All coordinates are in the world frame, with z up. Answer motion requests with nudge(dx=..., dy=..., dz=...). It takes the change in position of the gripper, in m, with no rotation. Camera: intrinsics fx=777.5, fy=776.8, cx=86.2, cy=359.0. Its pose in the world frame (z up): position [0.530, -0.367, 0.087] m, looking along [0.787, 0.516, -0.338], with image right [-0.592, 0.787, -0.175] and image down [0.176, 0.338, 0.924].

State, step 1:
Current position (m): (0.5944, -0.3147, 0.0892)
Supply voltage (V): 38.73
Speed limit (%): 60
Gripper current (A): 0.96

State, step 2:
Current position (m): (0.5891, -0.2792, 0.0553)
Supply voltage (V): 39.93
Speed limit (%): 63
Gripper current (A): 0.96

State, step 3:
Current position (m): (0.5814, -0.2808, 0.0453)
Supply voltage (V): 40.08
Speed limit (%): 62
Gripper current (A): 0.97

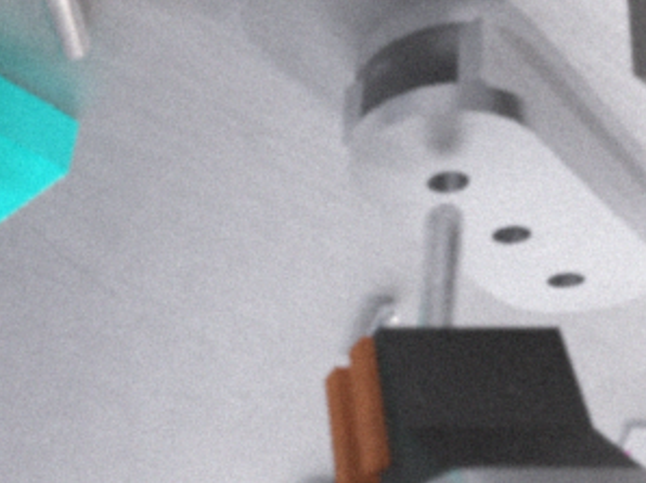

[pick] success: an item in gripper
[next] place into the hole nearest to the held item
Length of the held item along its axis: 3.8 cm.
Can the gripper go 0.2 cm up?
nudge(dx=0.0000, dy=0.0000, dz=0.0020)
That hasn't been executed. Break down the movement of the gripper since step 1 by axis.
(-0.0130, 0.0339, -0.0439)
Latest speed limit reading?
62%
